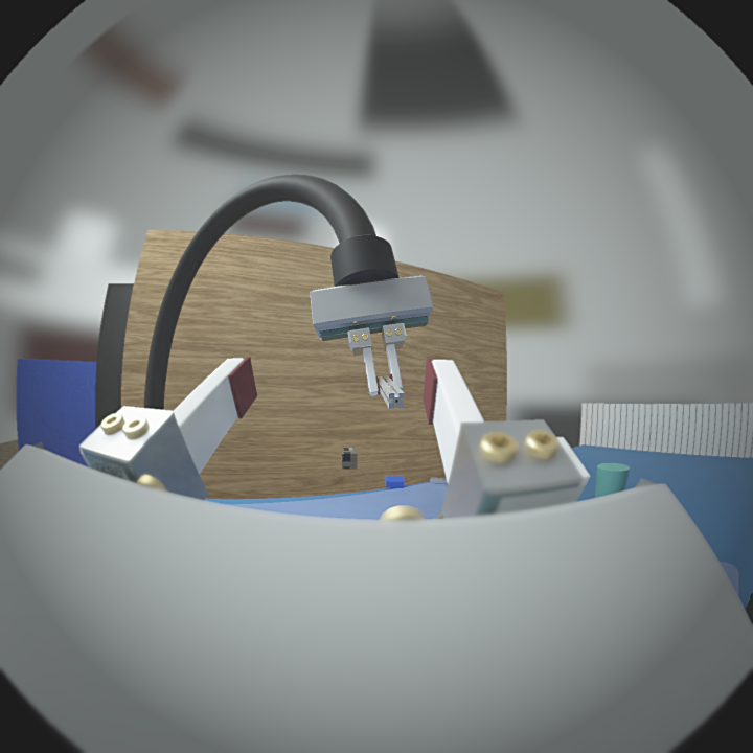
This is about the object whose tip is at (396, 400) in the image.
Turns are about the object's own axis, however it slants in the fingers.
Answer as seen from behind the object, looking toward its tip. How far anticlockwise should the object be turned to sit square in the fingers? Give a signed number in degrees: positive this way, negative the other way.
-8
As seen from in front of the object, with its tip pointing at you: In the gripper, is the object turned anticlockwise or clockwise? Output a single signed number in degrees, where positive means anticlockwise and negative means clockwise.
-8
